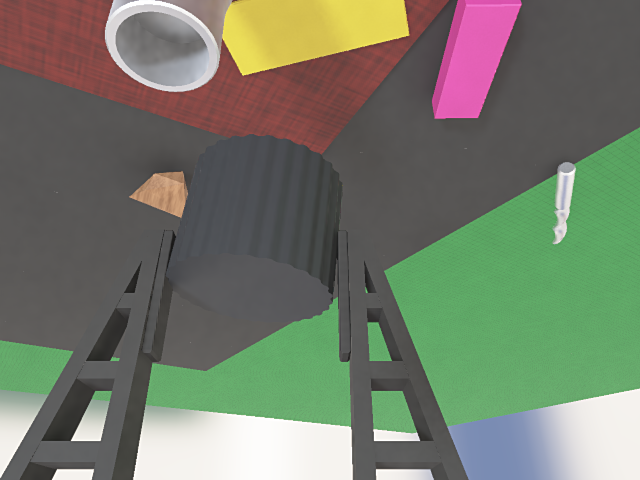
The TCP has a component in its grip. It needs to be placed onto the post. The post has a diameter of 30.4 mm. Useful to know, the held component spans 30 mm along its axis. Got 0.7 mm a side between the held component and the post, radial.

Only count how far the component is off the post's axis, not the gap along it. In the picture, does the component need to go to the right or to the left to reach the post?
It needs to go to the left.

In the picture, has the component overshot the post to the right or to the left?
It has overshot to the right.

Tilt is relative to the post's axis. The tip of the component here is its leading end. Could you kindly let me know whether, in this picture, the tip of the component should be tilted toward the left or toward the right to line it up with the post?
The tip should be tilted toward the left.

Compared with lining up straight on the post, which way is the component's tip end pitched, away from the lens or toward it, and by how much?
Toward the lens, 2°
